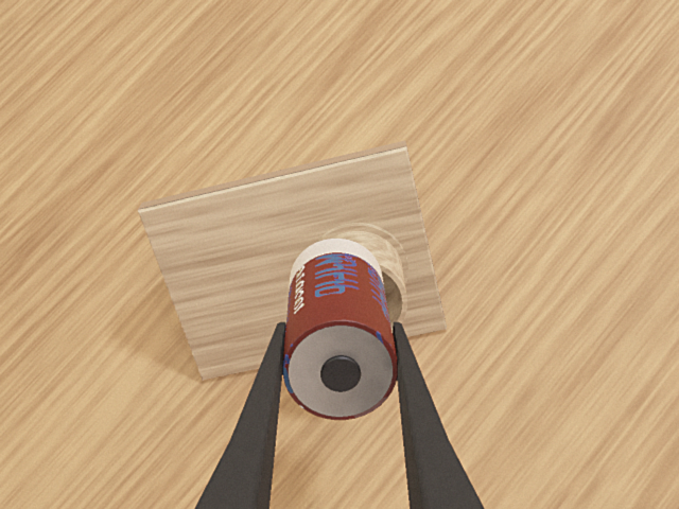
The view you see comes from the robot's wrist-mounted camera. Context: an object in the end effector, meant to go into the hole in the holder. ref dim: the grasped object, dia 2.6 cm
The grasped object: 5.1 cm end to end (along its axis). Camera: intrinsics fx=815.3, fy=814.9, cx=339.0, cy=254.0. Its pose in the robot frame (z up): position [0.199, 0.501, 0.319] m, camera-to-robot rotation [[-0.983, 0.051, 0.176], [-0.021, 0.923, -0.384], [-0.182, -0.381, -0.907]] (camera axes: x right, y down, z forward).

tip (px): [336, 280]
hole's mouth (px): [358, 304]
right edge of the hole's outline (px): [402, 303]
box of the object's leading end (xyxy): [290, 238, 381, 321]
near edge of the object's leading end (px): [334, 237]

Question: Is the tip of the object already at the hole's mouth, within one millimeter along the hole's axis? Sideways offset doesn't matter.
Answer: no
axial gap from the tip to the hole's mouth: 21 mm
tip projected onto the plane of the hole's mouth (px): [336, 249]
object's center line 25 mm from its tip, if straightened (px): [335, 326]

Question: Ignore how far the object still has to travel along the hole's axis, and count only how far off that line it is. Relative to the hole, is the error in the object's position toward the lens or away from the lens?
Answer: Toward the lens

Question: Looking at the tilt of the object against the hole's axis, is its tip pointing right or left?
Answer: left

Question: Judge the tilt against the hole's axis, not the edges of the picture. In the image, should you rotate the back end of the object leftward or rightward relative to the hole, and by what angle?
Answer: Leftward, 2°

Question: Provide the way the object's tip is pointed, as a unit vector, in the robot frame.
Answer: [0.17, -0.71, -0.69]

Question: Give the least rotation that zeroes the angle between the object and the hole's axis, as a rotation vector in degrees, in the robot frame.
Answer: [-3, 1, -2]

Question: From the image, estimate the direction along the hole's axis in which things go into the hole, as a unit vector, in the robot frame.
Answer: [0.14, -0.74, -0.65]

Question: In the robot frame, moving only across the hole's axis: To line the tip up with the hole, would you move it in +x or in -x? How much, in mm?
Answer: 5 mm -x

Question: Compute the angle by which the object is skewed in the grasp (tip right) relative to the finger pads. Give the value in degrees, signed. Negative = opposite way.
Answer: -1

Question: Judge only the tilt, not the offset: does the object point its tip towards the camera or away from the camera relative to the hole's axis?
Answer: away
